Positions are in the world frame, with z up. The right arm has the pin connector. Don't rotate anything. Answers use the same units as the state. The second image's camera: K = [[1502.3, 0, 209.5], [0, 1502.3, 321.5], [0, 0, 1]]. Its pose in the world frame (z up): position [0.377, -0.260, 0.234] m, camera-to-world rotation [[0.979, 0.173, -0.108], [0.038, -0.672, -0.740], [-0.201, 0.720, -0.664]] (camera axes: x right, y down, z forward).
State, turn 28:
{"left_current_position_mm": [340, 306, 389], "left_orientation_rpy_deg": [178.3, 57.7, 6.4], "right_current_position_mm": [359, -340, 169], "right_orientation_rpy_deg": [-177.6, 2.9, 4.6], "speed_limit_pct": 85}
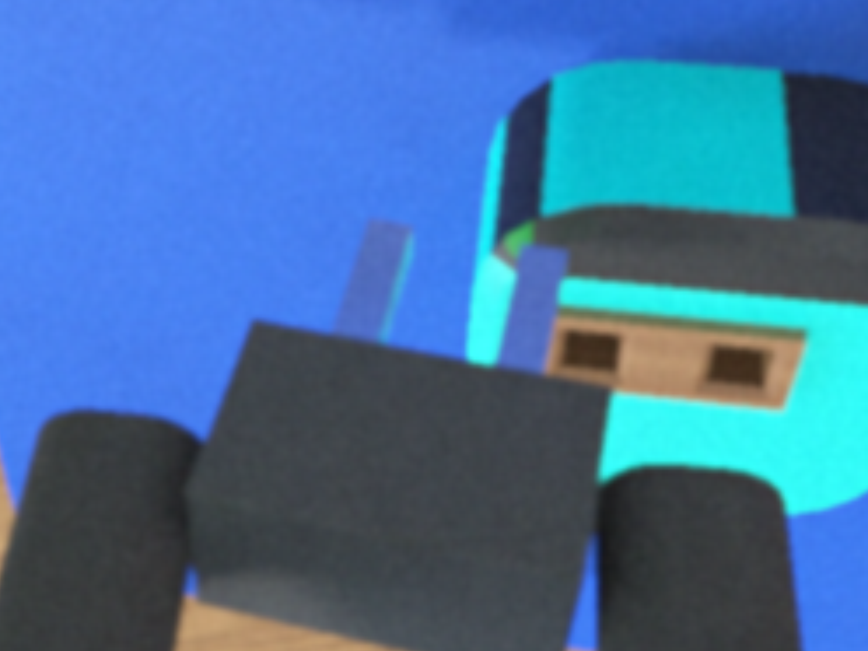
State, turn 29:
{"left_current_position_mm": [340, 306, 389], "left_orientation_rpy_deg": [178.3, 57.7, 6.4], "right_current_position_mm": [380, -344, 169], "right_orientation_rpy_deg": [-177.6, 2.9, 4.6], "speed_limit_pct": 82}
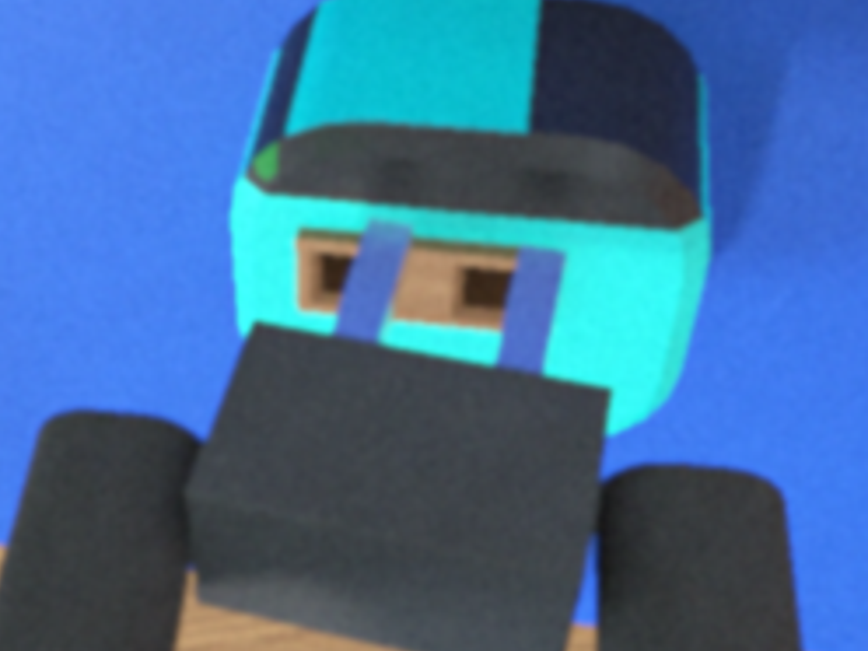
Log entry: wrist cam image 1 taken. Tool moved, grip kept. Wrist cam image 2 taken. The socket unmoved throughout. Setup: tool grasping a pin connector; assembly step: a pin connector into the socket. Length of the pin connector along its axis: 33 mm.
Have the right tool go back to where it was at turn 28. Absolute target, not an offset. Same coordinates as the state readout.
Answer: [359, -340, 169]
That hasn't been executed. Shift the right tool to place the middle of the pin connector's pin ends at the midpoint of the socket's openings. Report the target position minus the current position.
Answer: [-3, -7, -2]
